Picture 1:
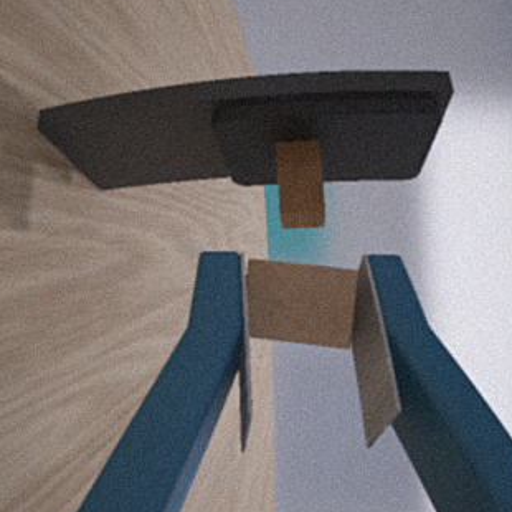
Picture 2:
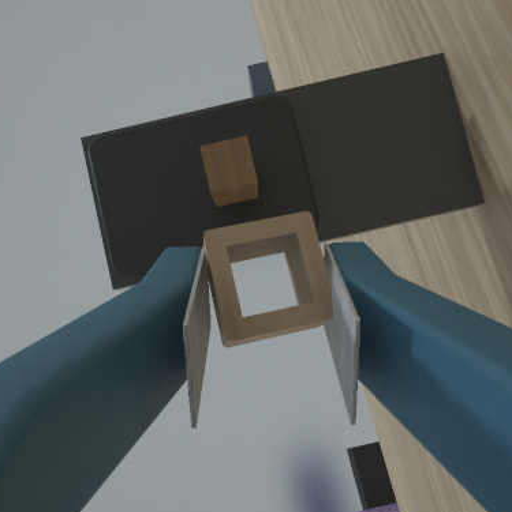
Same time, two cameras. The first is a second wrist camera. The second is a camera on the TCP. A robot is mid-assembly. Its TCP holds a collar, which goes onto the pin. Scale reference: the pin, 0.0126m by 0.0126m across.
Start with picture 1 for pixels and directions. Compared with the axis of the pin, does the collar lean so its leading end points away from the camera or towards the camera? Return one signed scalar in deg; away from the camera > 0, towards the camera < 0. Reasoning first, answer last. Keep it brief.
If it were straight, the collar would be seen about 75° from end-on
It's seen about 84° from end-on
Its back end leans 84 - 75 = 9° away from the camera, so its leading end points towards the camera
Answer: -9

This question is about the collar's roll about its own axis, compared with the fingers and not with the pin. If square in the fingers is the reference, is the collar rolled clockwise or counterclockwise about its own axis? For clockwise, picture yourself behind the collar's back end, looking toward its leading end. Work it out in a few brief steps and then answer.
Across its leading end, its midline runs from (253, 264) to (353, 275)
Square in the fingers, that would run from (253, 263) to (351, 276)
So it's rolled about 12° counterclockwise
Answer: counterclockwise

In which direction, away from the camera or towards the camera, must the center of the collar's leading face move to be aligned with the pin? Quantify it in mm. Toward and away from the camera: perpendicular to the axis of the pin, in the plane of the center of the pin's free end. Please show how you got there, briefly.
Picture 1: leading end at (303, 269), pin at (302, 220)
Picture 2: leading end at (261, 288), pin at (228, 163)
Let g be the gap along the axis, d the offset away from picture 1's camera, and s the offset to the right in picture 1
s ≈ -0.5 mm
In picture 1 it looks 10.1 mm out along the axis: 0.94 g + 0.35 d = 10.1
In picture 2 it looks -26.8 mm out along the axis: 0.25 g + 0.97 d - 0.02 s = -26.8
Solving: g = 23.3 mm, d = -33.6 mm
Answer: away, 33.6 mm

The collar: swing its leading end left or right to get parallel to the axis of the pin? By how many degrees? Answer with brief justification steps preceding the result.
Leading end at (303, 269)
10 mm back along its center line: (298, 317)
If it were straight, that would be at (305, 317)
The difference has a component of 6.9 px left
At about 4.87 px/mm, that's 6.9 / 4.87 = 1.4 mm
Its back end leans asin(1.4 / 10) = 8° that way, so its leading end points right
Answer: left, 8°
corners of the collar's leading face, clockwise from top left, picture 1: (247, 257), (358, 269), (349, 279), (258, 270)
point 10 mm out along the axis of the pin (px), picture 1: (304, 254)
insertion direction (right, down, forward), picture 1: [0.00, -0.99, 0.14]
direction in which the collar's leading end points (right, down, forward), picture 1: [0.11, -0.99, -0.03]
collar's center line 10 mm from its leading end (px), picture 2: (267, 279)
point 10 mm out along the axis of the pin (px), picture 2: (226, 153)
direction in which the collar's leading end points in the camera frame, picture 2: [-0.08, 0.25, 0.97]
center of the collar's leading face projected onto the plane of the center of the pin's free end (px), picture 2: (260, 290)
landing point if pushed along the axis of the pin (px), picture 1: (297, 168)

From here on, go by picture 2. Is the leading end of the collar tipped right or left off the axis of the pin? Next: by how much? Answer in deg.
left, 6°

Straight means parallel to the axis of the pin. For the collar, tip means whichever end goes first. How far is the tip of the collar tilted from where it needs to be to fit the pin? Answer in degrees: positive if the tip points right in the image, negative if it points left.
-6°
